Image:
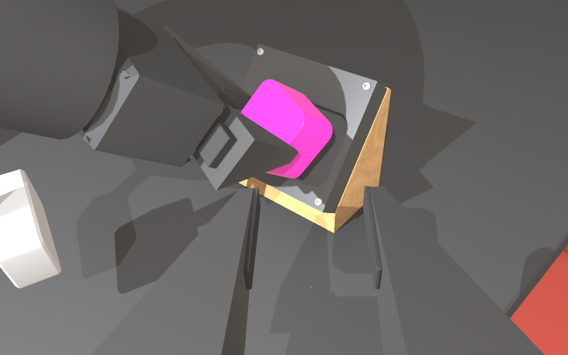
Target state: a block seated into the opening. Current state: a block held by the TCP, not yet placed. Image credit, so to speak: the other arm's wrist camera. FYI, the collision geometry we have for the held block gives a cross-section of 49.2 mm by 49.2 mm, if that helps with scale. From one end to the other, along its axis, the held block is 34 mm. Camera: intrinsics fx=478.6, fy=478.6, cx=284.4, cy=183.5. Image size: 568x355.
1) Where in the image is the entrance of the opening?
(304, 141)
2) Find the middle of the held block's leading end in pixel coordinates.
(295, 135)
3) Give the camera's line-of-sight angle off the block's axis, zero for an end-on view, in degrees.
39
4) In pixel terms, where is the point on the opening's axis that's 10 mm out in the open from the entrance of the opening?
(298, 139)
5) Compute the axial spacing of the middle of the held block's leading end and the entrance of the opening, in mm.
6.9
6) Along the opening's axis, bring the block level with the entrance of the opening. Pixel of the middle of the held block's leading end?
(300, 137)
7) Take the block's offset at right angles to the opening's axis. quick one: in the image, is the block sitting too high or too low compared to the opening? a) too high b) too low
a
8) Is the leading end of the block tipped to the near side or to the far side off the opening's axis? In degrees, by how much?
7° to the near side
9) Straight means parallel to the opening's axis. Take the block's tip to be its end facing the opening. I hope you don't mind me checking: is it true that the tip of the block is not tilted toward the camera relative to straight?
No
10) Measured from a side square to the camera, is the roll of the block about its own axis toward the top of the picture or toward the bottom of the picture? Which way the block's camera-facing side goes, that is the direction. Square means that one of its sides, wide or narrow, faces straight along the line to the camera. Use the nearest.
Down
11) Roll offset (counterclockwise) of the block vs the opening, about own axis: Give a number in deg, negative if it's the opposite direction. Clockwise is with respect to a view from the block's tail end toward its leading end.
-21
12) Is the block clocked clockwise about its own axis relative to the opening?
Yes
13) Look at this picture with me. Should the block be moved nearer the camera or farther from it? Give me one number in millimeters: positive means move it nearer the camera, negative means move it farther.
+4.7 mm
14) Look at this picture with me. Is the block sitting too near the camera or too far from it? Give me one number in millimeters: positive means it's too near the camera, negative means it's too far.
-4.7 mm
